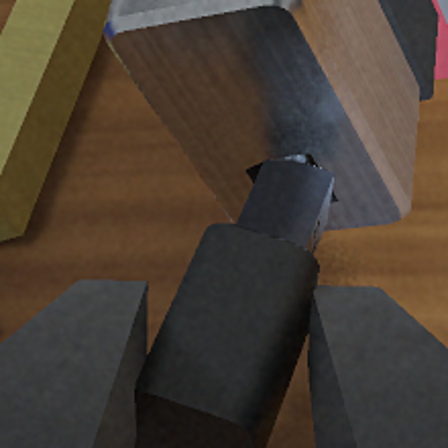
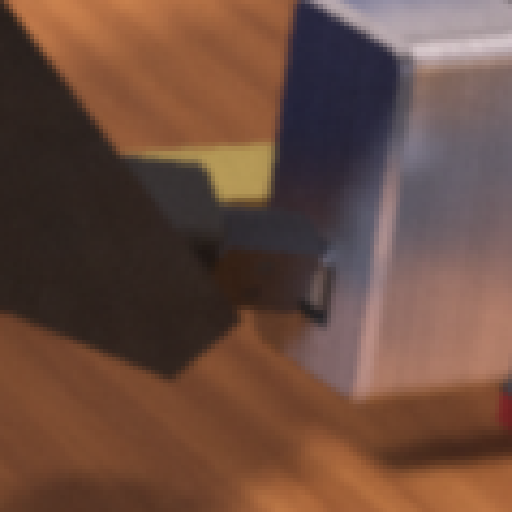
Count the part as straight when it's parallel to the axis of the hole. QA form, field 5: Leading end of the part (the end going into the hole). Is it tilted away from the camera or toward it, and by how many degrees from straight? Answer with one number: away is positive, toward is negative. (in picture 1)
4°
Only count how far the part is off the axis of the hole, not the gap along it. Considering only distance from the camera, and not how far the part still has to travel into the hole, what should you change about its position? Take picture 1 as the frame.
Move it farther from the camera
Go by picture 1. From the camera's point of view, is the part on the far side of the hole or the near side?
The near side
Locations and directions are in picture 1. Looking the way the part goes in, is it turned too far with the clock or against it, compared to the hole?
With it
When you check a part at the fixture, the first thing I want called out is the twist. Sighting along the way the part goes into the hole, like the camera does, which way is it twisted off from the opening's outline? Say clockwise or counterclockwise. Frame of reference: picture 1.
clockwise
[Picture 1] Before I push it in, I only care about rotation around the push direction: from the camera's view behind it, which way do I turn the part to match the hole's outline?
Counterclockwise
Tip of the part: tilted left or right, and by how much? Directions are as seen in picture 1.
Right by 11°
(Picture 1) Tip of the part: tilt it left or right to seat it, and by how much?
Left by 11°
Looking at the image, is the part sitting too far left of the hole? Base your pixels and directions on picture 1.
No
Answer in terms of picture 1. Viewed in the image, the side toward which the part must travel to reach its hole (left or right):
Left
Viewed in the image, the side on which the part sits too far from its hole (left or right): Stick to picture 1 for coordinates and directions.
Right
